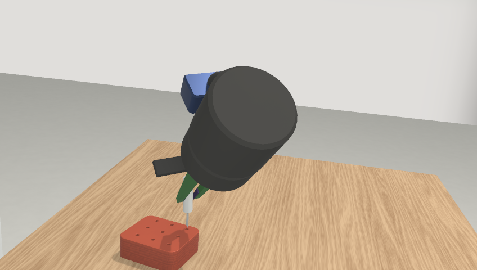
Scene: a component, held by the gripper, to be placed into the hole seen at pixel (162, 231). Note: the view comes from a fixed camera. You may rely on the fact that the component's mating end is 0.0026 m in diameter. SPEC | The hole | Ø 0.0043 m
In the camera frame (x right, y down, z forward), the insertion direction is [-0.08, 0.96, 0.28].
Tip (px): (187,227)
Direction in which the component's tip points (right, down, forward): [-0.07, 0.89, 0.46]
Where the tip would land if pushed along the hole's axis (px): (187,227)

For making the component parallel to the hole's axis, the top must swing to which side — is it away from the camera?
Yes

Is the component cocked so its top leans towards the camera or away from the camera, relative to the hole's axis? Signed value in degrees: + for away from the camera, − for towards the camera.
-11

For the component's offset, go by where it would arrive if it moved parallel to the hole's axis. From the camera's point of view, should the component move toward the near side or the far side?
Toward the near side.

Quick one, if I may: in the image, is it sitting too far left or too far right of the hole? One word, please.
right

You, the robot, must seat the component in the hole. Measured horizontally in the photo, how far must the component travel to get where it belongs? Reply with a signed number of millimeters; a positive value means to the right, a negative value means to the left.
-28.4 mm
